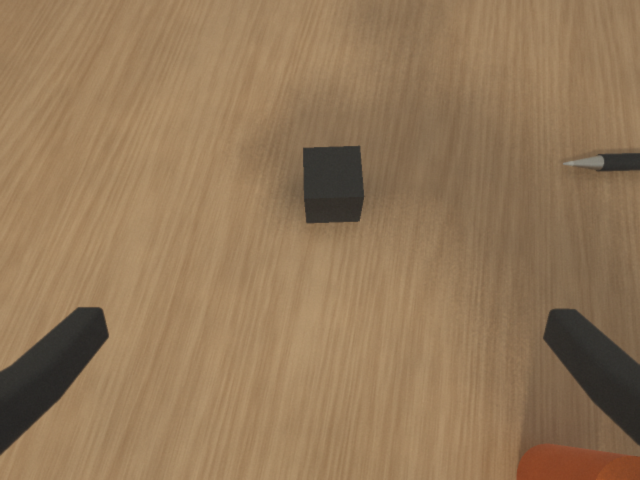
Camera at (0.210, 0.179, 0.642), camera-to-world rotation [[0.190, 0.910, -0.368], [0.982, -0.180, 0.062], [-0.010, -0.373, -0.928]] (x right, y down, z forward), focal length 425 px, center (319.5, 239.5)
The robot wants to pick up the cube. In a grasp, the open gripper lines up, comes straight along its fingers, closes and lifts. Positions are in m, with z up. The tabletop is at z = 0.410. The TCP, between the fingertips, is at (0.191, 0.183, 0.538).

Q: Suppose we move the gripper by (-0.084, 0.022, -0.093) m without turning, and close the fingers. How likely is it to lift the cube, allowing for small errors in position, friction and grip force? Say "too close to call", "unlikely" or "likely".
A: too close to call

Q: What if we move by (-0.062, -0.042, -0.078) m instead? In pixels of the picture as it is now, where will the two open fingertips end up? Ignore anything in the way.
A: (92, 240) and (324, 241)

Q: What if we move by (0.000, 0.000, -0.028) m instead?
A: (149, 340) and (501, 342)

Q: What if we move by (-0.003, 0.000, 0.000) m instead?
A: (106, 309) and (540, 311)

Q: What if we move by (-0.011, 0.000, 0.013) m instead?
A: (79, 266) and (555, 267)

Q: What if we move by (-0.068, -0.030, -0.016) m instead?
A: (37, 149) and (356, 149)

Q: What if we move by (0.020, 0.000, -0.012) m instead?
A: (128, 409) and (554, 411)

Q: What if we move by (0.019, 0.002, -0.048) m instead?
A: (181, 405) and (503, 407)
